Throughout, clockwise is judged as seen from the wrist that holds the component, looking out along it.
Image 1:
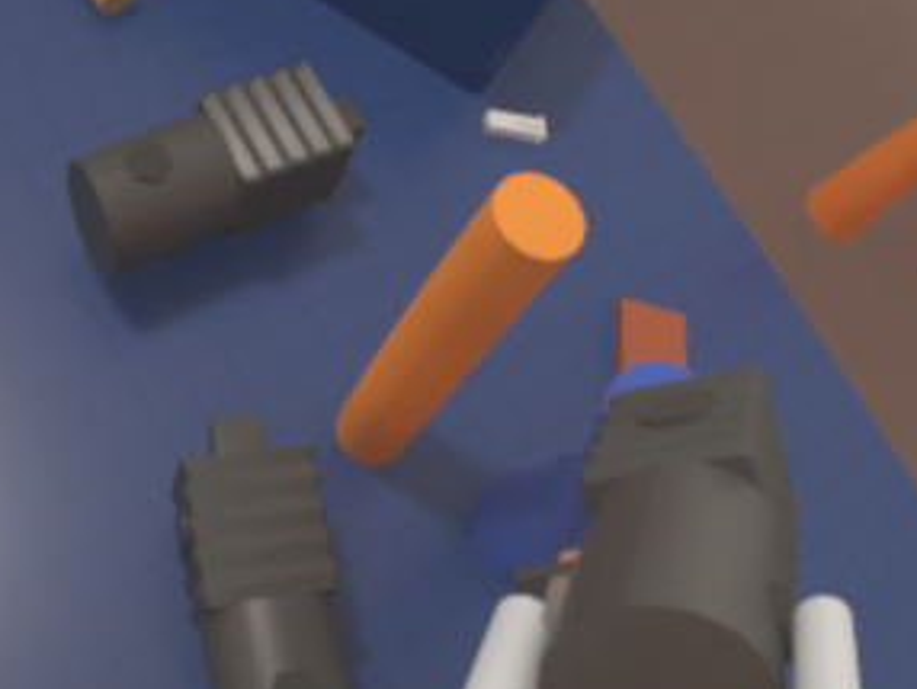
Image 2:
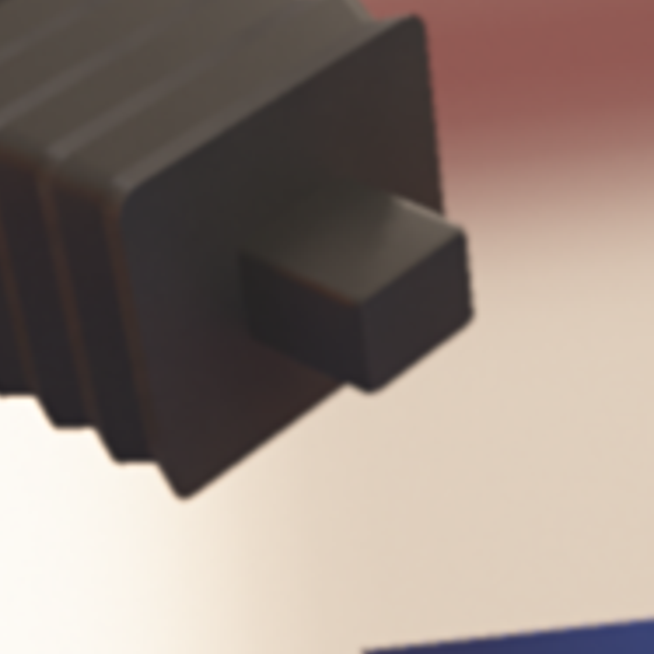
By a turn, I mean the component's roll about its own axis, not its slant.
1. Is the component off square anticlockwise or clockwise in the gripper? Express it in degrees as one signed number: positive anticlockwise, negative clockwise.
12
